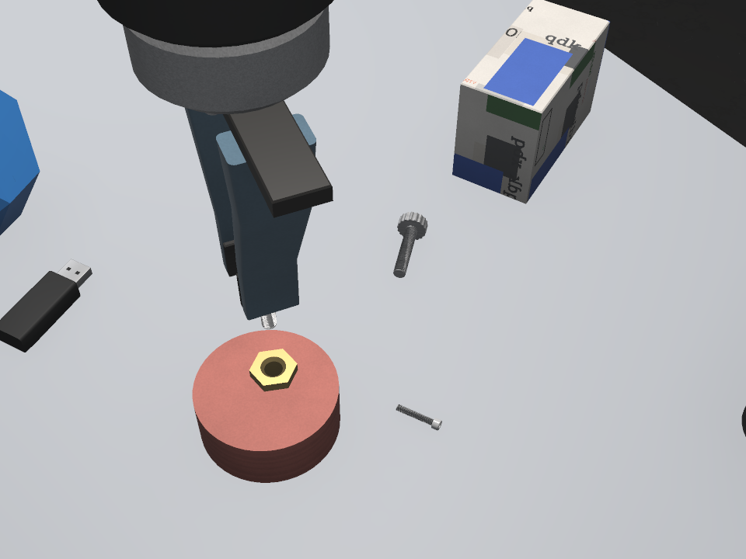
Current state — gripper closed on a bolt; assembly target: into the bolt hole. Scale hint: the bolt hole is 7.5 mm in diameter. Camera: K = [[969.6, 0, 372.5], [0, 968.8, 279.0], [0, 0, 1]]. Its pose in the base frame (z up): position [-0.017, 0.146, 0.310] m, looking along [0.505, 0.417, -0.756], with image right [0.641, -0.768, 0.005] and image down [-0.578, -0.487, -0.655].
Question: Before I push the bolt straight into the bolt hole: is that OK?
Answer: Yes. It's lined up and straight, so push it straight in.
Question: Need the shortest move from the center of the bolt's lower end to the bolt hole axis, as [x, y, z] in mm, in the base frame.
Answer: [-0.5, 0.2, 0.0]
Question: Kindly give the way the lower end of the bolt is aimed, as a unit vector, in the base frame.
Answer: [0.00, 0.00, -1.00]
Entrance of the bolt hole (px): (273, 366)
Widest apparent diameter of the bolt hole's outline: 19 px
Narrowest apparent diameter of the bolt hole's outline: 15 px
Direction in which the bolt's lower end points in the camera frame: [-0.01, 0.65, 0.76]
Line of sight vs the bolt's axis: 38.6°
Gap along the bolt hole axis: 28.0 mm
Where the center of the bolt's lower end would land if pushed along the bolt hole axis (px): (274, 366)
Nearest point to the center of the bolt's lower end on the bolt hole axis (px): (268, 324)
